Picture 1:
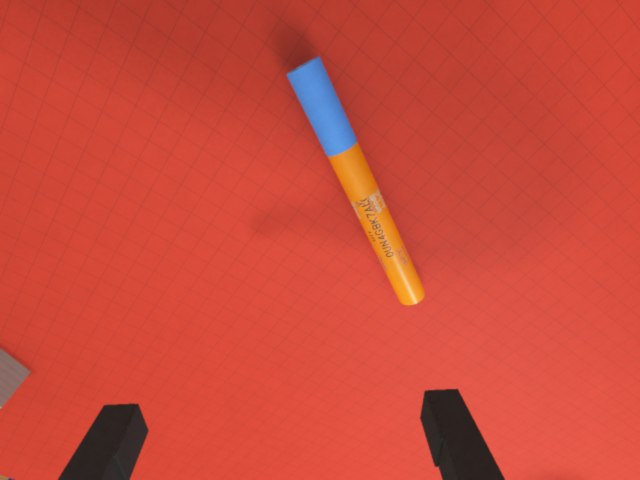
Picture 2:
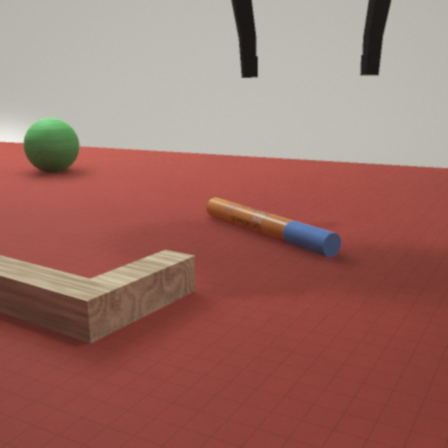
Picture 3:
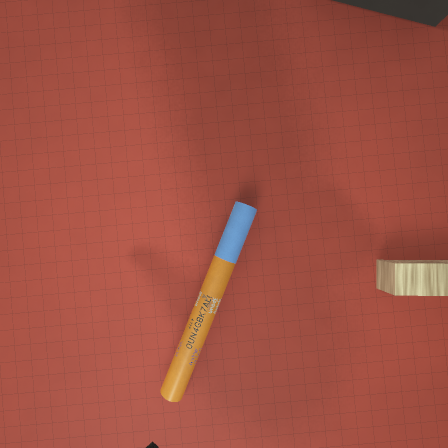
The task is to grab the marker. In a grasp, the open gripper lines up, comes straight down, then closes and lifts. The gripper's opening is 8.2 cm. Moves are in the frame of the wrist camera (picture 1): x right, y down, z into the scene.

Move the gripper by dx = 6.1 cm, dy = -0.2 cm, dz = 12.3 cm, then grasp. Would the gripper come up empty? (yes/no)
yes

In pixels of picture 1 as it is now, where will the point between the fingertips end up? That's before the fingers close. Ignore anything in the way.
(400, 317)
